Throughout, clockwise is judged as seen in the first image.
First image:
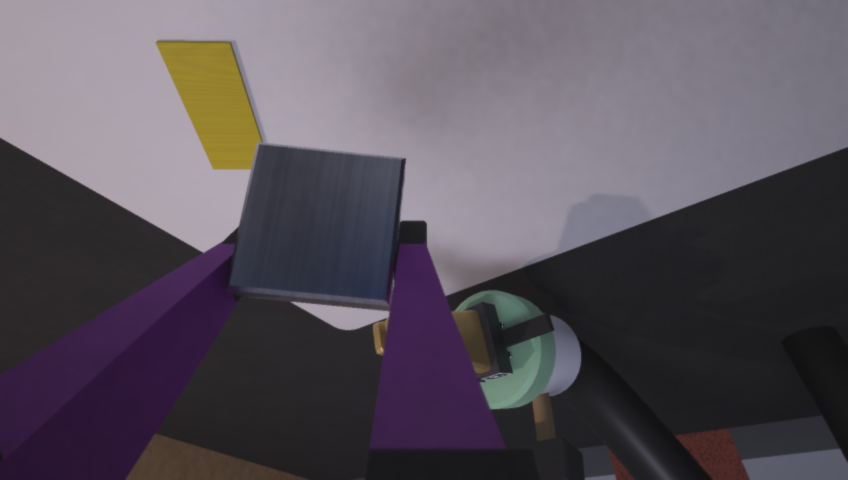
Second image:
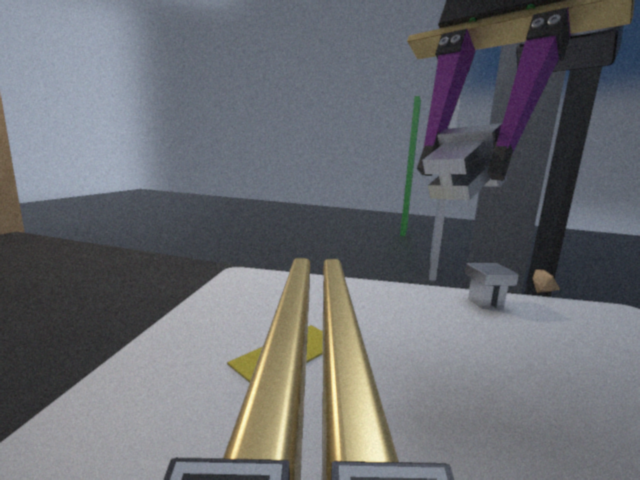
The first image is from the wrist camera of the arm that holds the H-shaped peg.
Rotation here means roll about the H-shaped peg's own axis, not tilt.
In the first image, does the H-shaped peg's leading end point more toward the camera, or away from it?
Away
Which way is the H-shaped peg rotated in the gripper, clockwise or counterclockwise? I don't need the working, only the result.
Clockwise
